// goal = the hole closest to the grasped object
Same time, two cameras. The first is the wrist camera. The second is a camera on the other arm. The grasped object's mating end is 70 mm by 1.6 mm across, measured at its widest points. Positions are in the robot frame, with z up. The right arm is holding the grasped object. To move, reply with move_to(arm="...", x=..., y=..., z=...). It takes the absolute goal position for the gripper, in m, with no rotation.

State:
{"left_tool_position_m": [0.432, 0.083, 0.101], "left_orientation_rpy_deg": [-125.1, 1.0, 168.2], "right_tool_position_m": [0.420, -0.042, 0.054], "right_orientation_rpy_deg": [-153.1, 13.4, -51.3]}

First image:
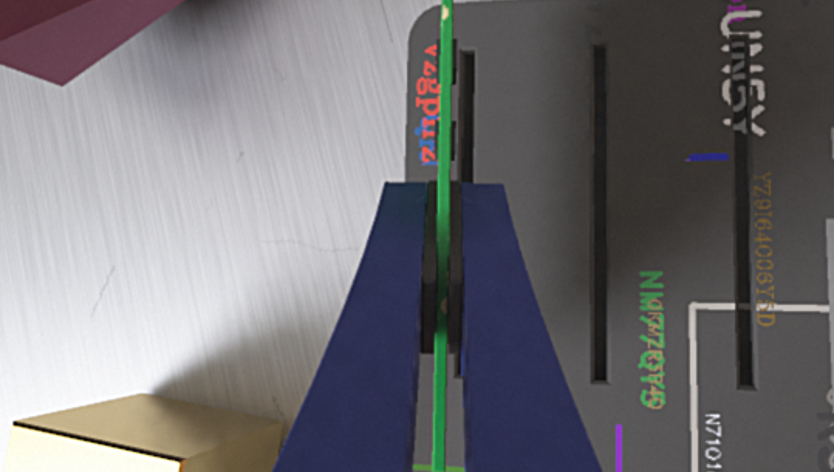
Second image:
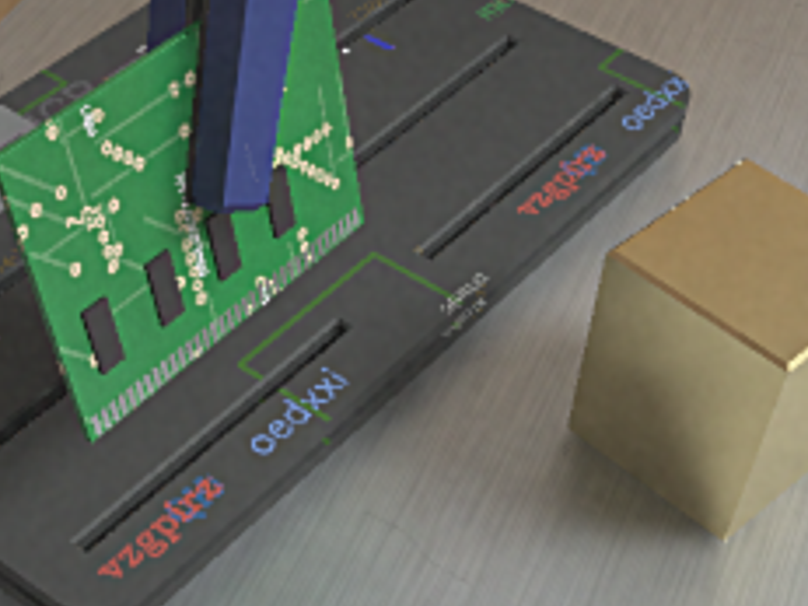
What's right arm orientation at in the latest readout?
[-153.1, 13.4, -51.3]
